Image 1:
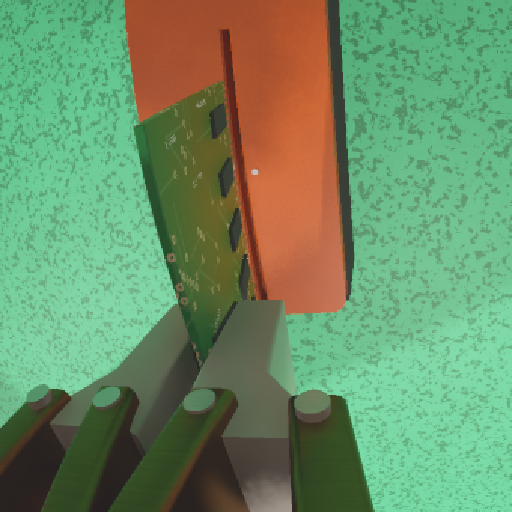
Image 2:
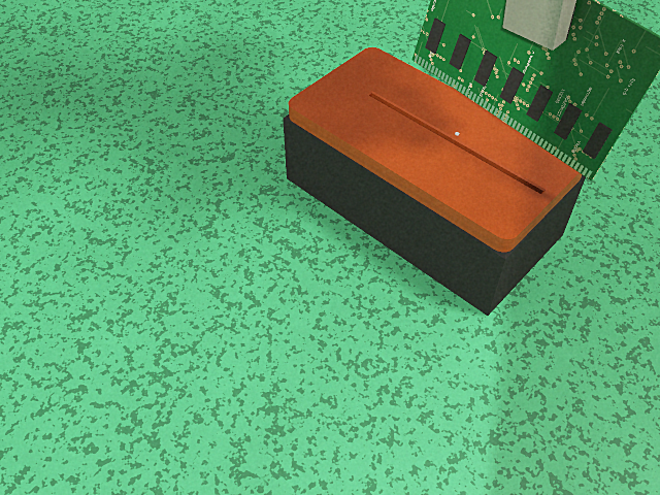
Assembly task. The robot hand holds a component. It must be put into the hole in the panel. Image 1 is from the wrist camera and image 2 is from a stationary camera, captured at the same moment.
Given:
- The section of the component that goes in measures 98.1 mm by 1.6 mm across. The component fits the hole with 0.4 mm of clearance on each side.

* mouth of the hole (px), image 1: [241, 173]
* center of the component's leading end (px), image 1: [245, 245]
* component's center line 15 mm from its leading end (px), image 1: [240, 269]
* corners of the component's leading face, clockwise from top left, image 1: [219, 90], [225, 89], [270, 359], [266, 360]
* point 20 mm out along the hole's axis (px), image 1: [222, 188]
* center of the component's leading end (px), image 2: [497, 116]
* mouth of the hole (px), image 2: [451, 139]
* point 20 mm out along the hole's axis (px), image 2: [457, 105]
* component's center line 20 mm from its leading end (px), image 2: [514, 78]
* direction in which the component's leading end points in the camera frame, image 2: [-0.19, 0.67, 0.72]
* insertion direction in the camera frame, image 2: [-0.01, 0.64, 0.77]
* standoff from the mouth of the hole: 21.3 mm
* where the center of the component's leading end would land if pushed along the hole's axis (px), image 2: [488, 152]
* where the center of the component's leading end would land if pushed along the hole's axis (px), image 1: [262, 222]

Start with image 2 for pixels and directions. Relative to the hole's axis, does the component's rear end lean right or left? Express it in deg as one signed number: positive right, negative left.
9

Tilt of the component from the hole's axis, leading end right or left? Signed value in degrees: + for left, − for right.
9

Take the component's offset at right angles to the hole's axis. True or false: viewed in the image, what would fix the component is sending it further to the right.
False

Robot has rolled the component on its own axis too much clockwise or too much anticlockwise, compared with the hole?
clockwise

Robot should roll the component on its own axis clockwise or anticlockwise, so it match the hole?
anticlockwise

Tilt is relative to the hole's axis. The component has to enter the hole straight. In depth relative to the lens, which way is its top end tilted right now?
Away from the lens

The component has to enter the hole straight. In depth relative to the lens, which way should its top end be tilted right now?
Toward the lens

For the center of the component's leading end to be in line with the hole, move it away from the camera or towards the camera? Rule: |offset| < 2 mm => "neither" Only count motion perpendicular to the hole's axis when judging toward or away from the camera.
away

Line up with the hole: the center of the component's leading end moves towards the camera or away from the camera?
away

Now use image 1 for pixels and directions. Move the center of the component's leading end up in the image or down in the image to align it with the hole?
up

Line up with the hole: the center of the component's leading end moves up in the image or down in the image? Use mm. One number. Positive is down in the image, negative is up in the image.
-17.8
